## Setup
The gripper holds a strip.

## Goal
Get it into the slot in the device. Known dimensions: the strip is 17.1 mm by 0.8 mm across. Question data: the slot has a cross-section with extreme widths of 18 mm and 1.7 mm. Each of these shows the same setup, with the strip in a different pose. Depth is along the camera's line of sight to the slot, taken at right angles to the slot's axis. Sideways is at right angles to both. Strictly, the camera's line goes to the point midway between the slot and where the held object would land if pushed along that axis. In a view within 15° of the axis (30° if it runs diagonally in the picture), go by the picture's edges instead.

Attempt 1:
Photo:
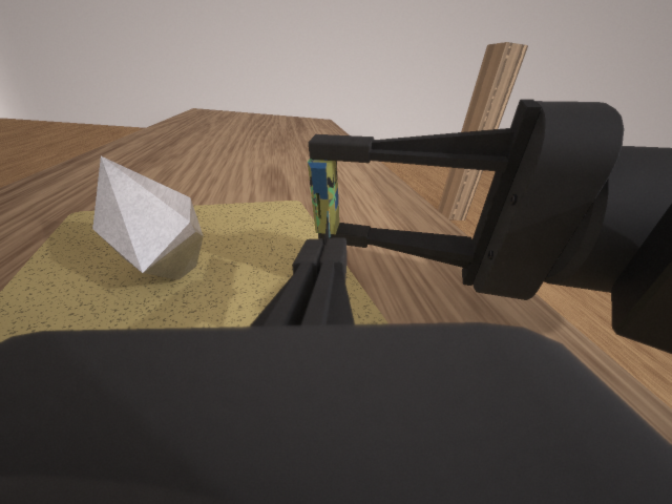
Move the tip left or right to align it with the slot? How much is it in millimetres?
8.8 mm left
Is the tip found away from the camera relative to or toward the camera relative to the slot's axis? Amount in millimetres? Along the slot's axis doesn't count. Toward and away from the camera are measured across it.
2.3 mm away
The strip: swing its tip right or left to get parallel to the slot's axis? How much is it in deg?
9° right
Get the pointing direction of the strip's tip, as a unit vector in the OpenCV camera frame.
[0.03, -0.66, 0.75]

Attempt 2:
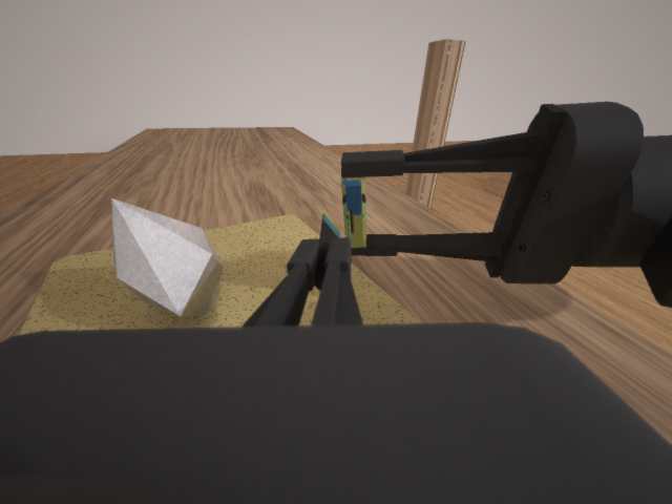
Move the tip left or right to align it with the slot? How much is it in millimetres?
11.9 mm right
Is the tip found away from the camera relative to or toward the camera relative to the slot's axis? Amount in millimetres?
2.2 mm toward
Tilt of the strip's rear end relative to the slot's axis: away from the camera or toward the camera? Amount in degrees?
1° toward
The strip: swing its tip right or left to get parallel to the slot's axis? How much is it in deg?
0°
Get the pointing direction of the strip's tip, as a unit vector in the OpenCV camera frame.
[0.04, -0.64, 0.76]

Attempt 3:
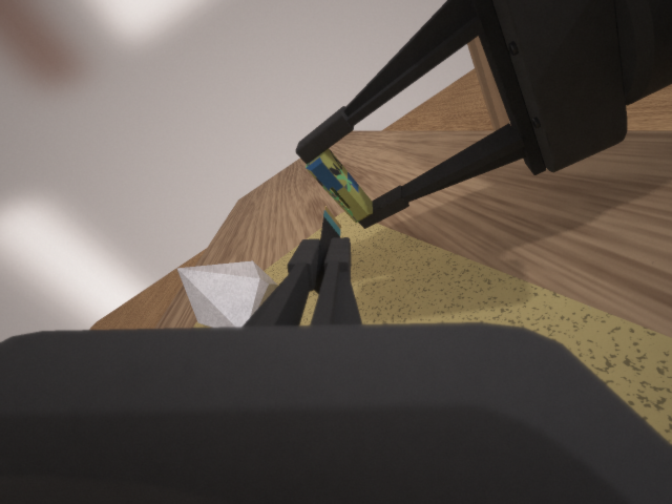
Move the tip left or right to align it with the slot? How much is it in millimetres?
3.7 mm right
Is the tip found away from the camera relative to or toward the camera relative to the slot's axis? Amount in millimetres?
6.7 mm away
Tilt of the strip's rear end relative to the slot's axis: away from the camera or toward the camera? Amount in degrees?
2° away
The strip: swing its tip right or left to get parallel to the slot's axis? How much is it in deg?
1° left
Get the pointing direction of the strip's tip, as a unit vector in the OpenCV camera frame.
[0.06, -0.71, 0.70]

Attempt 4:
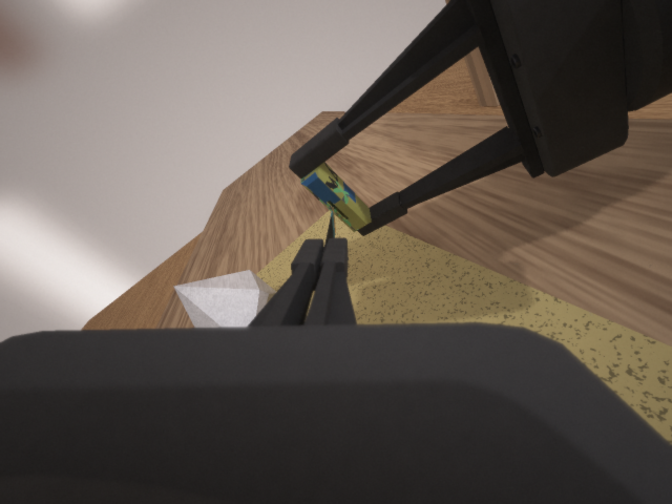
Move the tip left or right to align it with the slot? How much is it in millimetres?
2.7 mm right
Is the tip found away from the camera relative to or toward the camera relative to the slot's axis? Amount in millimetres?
5.3 mm away
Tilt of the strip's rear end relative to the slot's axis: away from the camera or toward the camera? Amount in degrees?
6° toward
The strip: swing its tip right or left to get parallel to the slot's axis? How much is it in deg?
7° left
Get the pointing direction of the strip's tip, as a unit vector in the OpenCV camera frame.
[0.11, -0.66, 0.74]

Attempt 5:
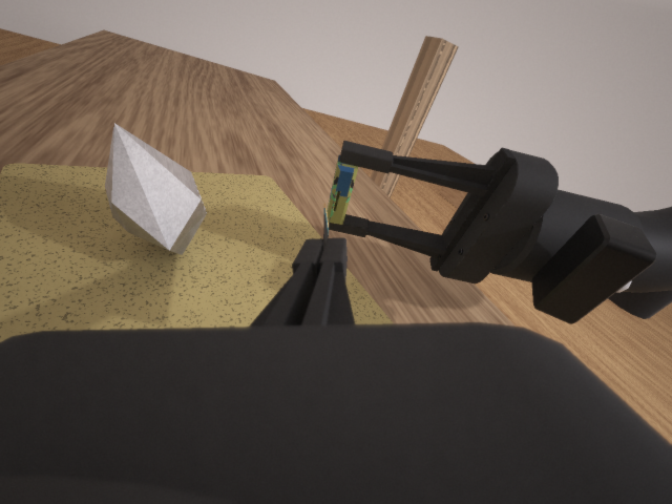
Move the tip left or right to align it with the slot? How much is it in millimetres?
5.7 mm right
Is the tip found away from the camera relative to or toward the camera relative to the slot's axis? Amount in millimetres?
13.6 mm toward
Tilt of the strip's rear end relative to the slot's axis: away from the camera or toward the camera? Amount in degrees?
2° away
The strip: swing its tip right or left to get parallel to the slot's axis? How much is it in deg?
4° right
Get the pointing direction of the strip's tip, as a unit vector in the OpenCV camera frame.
[-0.01, -0.75, 0.66]

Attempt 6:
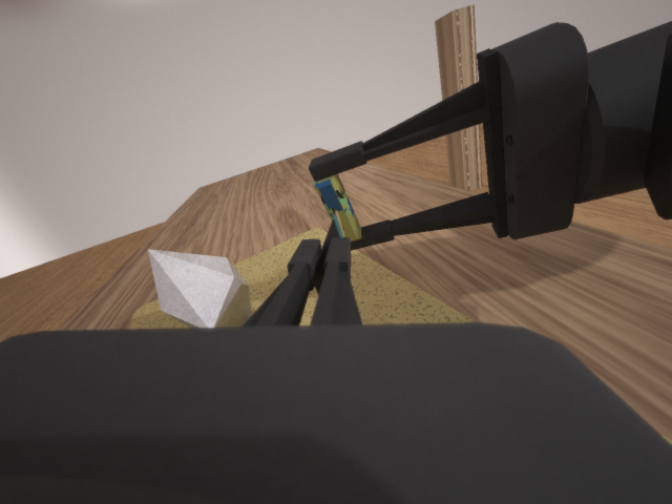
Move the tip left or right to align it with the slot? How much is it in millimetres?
2.0 mm left
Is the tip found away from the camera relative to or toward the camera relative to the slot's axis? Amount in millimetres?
6.0 mm toward
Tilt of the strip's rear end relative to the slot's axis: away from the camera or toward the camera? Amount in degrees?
2° toward
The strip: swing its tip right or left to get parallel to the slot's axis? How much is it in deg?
8° left
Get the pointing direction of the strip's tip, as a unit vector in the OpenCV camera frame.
[0.18, -0.59, 0.79]

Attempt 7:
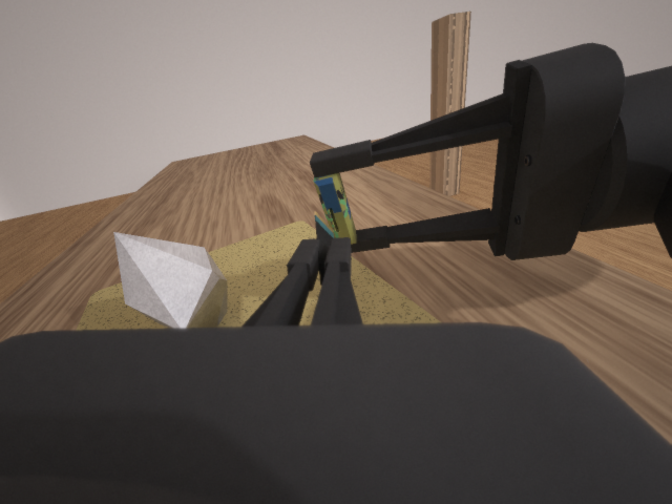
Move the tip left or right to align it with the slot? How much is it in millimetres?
6.3 mm right
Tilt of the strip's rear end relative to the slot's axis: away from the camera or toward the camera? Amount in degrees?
3° toward
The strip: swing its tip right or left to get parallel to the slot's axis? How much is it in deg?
8° right
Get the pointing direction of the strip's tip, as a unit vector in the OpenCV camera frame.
[-0.10, -0.63, 0.77]

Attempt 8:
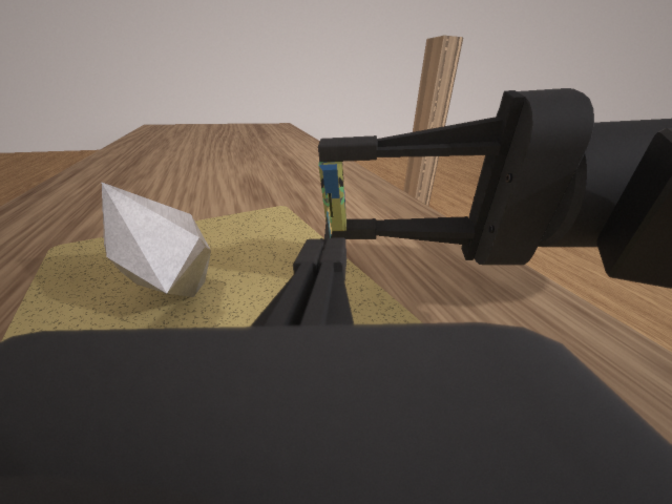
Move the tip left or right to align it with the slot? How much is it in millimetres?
0.0 mm
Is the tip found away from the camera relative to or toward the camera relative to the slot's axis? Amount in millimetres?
0.0 mm
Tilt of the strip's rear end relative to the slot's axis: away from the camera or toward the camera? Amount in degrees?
0°
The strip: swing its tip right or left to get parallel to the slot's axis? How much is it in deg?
0°
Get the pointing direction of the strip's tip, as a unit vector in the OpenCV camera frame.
[0.03, -0.66, 0.75]
